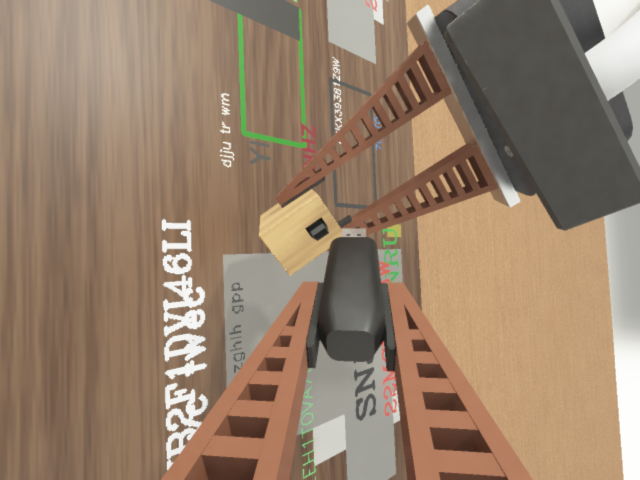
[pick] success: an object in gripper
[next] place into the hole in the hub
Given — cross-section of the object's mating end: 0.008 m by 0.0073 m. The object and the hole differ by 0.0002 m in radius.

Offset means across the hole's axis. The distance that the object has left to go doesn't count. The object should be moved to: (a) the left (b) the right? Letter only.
a

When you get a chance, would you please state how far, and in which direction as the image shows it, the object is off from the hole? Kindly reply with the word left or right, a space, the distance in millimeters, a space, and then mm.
right 8.3 mm

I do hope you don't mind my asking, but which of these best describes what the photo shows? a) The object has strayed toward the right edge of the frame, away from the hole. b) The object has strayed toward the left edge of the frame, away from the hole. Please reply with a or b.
a

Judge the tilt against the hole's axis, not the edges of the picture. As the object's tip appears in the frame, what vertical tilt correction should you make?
Tip tilted down

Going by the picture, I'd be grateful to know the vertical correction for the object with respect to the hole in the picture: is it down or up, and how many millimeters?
Down, 3.6 mm

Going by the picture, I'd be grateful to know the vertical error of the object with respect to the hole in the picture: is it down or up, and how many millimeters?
Up, 3.6 mm

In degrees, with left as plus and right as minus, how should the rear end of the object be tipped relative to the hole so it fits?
-14°

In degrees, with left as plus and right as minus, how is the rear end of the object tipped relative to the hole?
+14°

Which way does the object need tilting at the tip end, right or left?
Left

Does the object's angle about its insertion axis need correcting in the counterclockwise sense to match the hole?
Yes.

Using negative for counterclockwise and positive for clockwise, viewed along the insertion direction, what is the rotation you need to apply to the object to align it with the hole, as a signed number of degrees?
-31°

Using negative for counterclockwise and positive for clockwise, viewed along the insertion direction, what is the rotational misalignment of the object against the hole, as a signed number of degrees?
+31°
